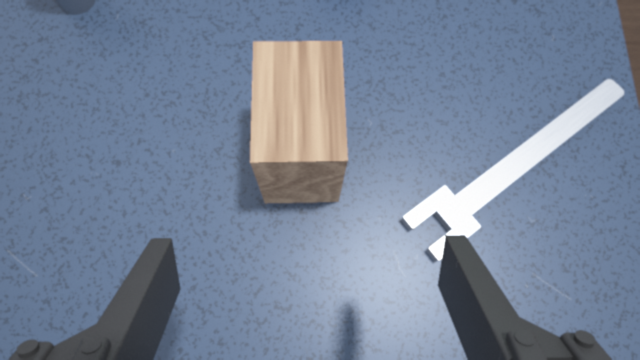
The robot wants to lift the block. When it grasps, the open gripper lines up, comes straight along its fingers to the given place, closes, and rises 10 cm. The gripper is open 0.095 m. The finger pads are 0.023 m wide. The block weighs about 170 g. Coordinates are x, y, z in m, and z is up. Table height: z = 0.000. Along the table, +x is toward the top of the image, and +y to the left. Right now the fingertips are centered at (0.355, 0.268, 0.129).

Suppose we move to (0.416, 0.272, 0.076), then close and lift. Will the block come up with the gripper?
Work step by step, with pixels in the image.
Open fingertips: (209, 158) and (393, 157)
Their height above the table: 0.076 m
Way in: clear.
The fingers overlap it by 0.003 m from their tips.
Width at the pads: 0.049 m
Once gripped, the pads press on it head-on.
Weight: about 170 g
Center of mass: (300, 129)
The pads can hold that.
Answer: Yes

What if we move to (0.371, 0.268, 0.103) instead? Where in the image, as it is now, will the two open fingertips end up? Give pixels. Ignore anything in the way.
(198, 234) and (420, 232)
